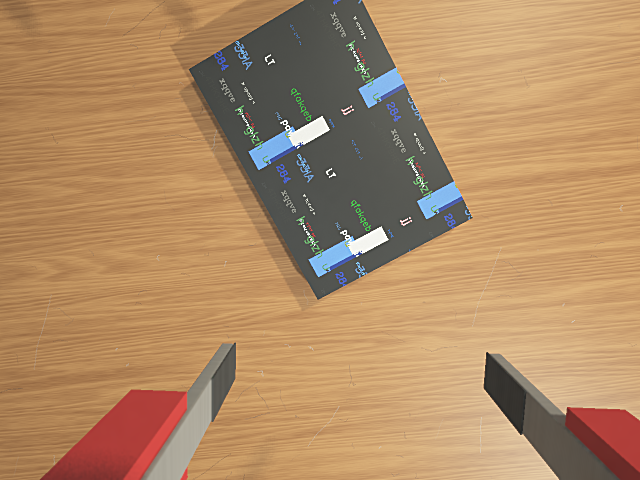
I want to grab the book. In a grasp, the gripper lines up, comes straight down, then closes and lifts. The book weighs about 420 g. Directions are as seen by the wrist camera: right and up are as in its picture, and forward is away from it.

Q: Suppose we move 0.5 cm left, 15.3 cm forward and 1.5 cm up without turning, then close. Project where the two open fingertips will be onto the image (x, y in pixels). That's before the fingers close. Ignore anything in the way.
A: [272, 280] and [395, 284]

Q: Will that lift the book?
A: No

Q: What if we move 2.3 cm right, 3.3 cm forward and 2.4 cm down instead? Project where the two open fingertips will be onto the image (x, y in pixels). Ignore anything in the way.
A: [301, 391] and [505, 399]

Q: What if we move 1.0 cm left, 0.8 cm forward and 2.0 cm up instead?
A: [215, 305] and [452, 314]

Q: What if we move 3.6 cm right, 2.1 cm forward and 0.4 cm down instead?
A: [329, 353] and [548, 362]

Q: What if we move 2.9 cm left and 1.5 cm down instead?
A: [159, 400] and [407, 410]
